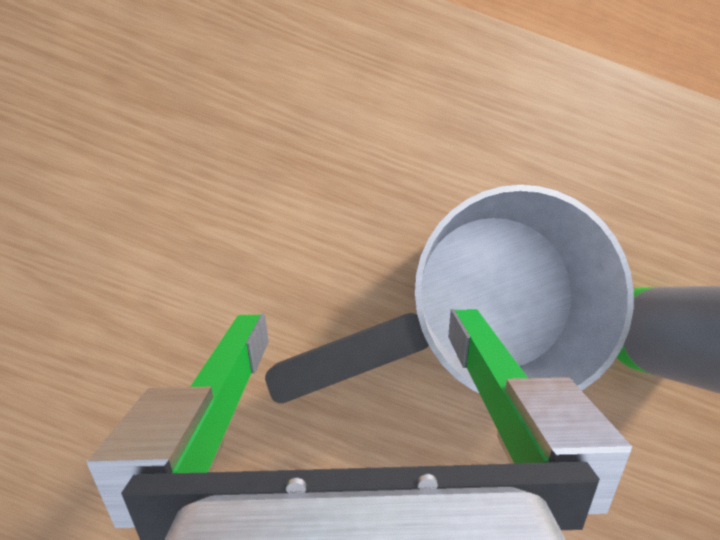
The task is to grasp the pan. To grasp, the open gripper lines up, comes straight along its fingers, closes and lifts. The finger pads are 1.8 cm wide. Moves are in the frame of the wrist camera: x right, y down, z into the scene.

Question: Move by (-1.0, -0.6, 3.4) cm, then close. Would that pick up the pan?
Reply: No

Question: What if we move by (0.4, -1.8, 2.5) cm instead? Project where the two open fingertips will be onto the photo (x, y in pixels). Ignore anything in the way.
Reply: (284, 291) and (444, 288)

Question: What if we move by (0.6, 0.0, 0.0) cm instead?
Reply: (278, 327) and (460, 323)

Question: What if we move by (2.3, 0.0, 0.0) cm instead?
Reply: (310, 327) and (492, 323)
